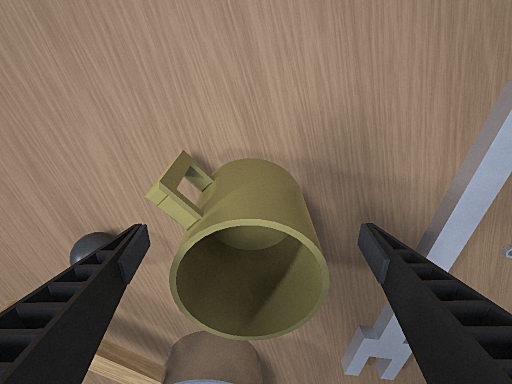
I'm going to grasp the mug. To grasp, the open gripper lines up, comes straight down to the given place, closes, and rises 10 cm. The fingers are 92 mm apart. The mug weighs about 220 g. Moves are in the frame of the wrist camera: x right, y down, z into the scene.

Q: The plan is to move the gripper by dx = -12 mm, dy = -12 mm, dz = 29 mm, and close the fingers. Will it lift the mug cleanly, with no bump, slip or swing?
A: Yes.

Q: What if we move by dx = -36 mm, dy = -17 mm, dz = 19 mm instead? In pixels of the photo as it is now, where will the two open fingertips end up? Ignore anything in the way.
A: [91, 196] and [273, 195]

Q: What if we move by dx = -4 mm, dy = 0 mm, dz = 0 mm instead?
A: [139, 234] and [349, 233]

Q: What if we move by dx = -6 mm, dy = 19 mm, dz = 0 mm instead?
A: [136, 278] and [345, 277]

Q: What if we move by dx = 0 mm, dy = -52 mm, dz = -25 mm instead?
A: [121, 96] and [385, 96]

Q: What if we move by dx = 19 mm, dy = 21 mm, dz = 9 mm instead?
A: [195, 276] and [391, 275]

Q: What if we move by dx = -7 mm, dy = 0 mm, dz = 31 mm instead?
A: [157, 225] and [324, 225]

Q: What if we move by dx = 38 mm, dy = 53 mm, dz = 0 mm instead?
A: [235, 354] and [444, 353]

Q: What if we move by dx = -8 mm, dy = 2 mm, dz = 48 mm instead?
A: [166, 226] and [317, 226]
